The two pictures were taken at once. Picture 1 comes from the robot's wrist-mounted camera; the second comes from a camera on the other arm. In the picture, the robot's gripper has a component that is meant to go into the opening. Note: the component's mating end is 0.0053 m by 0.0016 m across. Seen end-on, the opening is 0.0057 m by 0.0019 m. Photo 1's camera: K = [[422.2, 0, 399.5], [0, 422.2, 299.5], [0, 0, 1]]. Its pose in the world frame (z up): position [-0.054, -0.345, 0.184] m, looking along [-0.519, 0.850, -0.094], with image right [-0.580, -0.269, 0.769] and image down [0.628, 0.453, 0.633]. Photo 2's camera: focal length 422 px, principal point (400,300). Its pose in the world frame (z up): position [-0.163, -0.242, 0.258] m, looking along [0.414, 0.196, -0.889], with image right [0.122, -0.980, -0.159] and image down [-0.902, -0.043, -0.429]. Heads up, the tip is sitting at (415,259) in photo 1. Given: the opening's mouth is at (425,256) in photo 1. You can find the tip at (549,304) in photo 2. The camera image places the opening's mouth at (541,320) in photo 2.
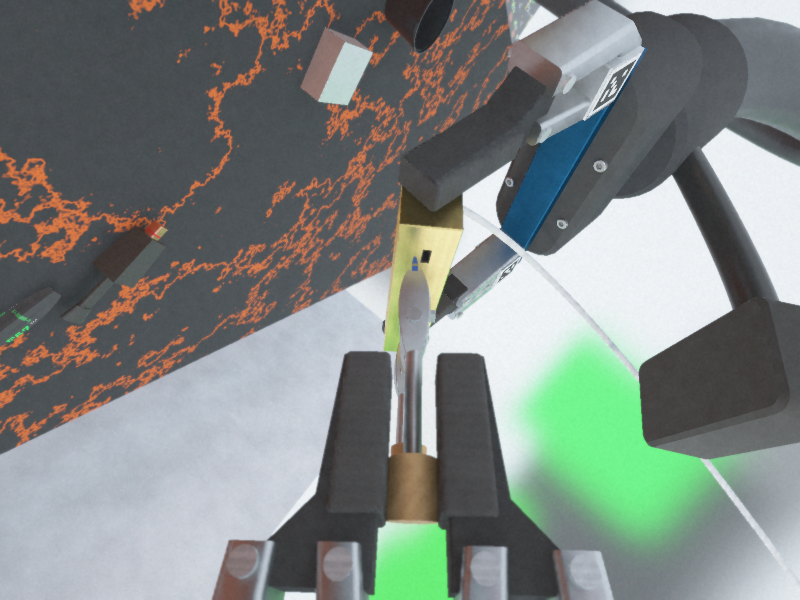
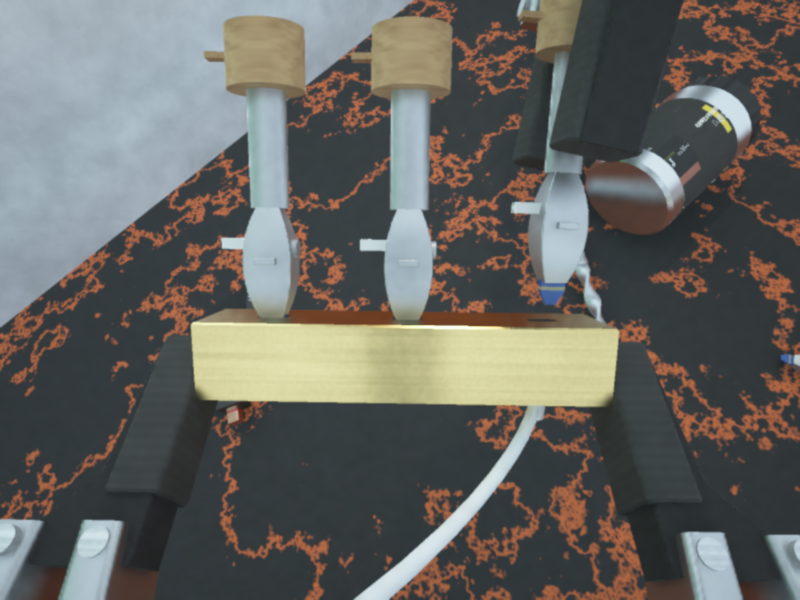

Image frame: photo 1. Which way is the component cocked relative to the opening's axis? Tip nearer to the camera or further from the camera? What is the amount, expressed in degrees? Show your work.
Tip at (415,259)
50 mm back along its center line: (412,456)
If it were straight, that would be at (407,457)
The difference has a component of 0.8 px nearer to the camera
At about 0.76 px/mm, that's 0.8 / 0.76 = 1.1 mm
Its rear end leans asin(1.1 / 50) = 1° that way, so its tip points further from the camera
Final answer: further, 1°
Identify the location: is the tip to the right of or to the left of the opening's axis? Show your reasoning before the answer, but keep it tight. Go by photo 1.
Tip at (415,259), opening at (425,256)
Gap along the axis ≈ 2.9 mm
Pushed straight in, it lands at (415,250)
Its miss has a component of 10.8 px to the left
Scale that way ≈ 3.67 px/mm
Offset = 10.8 / 3.67 = 2.9 mm
Final answer: left
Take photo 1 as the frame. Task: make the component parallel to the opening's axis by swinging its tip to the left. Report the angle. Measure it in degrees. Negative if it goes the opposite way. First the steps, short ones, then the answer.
Tip at (415,259)
50 mm back along its center line: (412,456)
If it were straight, that would be at (407,457)
The difference has a component of 5.5 px to the right
At about 4.81 px/mm, that's 5.5 / 4.81 = 1.1 mm
Its rear end leans asin(1.1 / 50) = 1° that way, so its tip points to the left
Final answer: -1
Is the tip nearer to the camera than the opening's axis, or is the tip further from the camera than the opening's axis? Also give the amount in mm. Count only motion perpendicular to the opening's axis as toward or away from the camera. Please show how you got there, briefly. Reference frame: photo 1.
Photo 1: tip at (415,259), opening at (425,256)
Photo 2: tip at (549,304), opening at (541,320)
Let g be the gap along the axis, d the offset away from photo 1's camera, and s the offset to the right in photo 1
s ≈ -2.9 mm
In photo 1 it looks 0.7 mm out along the axis: 0.82 g + 0.57 d + 0.01 s = 0.7
In photo 2 it looks 1.4 mm across the axis (right is positive): -0.91 d + 0.42 s = 1.4
Solving: g = 2.9 mm, d = -2.9 mm
Final answer: nearer, 2.9 mm
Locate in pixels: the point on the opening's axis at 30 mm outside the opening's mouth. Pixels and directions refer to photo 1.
(423,359)
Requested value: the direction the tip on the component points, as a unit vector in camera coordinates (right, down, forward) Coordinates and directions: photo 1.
[0.03, -0.87, 0.50]
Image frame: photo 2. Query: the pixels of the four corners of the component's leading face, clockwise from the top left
(543,304), (554,304), (555,304), (545,304)
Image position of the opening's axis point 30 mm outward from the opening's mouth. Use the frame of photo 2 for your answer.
(551,175)
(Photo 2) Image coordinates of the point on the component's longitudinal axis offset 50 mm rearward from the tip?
(574,58)
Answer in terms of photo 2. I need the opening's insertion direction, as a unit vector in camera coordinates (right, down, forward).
[-0.01, 0.99, 0.16]
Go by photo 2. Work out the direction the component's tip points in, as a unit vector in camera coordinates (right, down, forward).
[-0.03, 0.98, 0.18]
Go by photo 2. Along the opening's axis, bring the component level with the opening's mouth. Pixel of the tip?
(548,317)
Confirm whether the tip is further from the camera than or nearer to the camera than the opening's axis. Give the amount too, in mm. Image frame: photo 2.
further, 3.9 mm
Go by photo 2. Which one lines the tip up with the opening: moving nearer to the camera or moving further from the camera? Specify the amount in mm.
nearer, 3.9 mm
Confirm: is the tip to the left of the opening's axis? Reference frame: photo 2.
no
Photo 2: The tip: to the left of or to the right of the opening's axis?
right
